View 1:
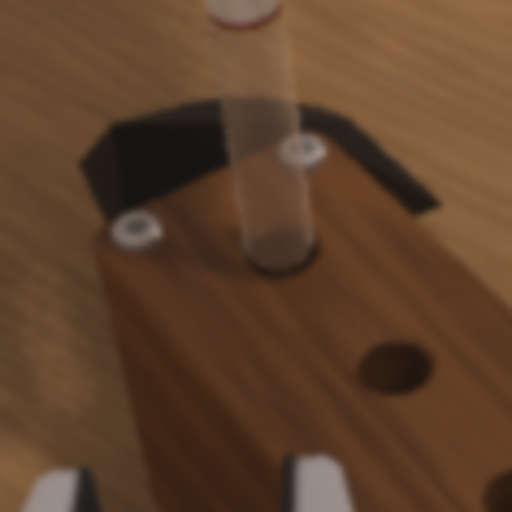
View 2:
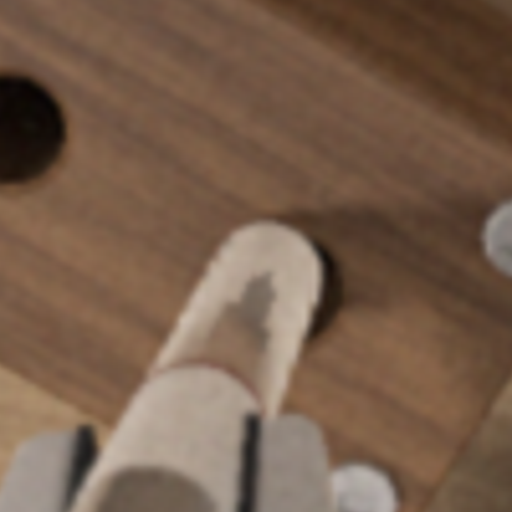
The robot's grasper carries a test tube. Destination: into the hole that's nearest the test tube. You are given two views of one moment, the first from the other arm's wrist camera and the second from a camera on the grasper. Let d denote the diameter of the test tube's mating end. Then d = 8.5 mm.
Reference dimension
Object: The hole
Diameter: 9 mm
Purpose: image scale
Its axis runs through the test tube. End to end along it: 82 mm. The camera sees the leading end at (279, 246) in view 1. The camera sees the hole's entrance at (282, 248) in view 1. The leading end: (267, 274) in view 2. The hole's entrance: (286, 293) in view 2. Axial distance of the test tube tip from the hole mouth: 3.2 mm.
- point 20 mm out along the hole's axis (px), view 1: (266, 130)
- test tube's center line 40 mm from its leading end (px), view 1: (244, 8)
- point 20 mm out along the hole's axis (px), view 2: (270, 383)
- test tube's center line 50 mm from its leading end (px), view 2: (175, 479)
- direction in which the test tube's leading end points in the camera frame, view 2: [0.04, -0.10, 0.99]
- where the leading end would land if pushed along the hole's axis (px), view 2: (270, 261)
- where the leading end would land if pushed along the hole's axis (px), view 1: (281, 264)

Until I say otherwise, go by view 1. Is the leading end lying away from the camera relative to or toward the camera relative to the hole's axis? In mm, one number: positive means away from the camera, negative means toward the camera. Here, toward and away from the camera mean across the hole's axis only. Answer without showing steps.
-3

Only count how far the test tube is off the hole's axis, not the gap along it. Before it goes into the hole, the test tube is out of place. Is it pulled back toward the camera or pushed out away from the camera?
Pulled back

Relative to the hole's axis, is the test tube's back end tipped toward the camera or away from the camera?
toward

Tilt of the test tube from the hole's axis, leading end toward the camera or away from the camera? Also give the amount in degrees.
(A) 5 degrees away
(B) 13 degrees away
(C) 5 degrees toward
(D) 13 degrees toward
A

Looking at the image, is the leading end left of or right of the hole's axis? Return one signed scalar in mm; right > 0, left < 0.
0
